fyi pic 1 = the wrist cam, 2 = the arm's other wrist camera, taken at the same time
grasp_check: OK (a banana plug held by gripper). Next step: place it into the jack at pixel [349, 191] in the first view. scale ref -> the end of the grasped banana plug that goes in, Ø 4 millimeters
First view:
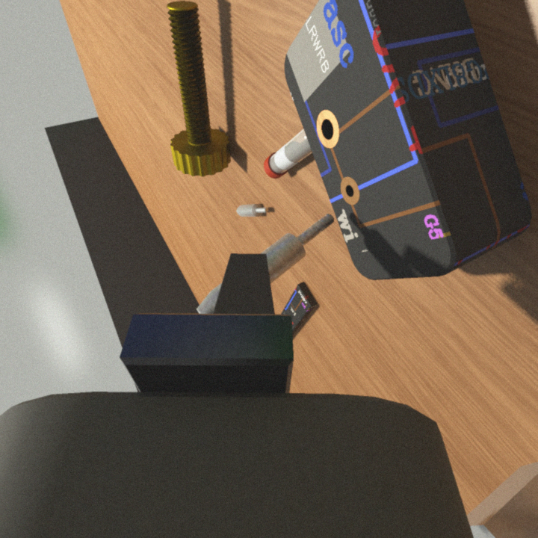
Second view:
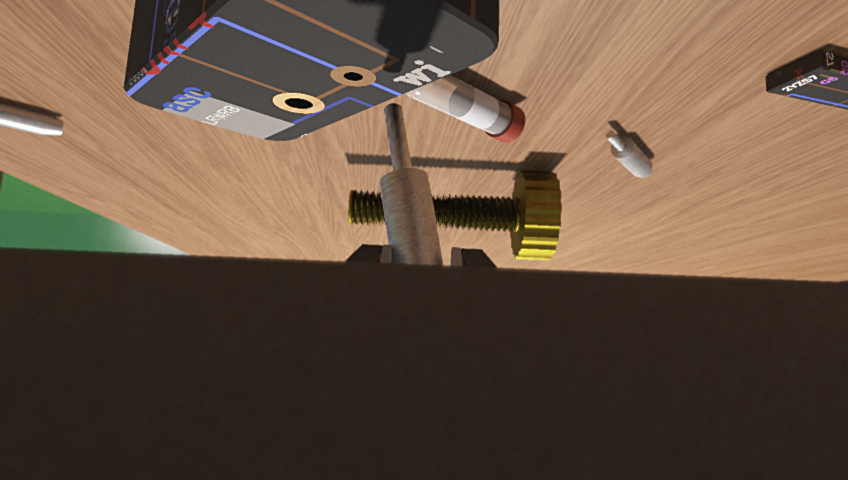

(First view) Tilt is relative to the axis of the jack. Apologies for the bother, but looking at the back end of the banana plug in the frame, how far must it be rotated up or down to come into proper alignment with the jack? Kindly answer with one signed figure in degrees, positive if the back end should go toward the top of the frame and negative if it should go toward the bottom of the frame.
+15°
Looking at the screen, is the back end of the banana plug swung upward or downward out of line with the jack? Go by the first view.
downward
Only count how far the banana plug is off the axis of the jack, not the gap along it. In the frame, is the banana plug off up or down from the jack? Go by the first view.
down
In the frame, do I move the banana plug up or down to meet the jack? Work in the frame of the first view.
up
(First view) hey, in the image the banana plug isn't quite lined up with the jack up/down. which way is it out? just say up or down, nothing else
down
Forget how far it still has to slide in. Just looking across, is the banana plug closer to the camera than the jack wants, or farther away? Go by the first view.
farther away
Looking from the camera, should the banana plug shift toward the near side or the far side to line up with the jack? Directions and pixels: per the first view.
Near side
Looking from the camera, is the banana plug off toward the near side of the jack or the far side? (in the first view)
Far side
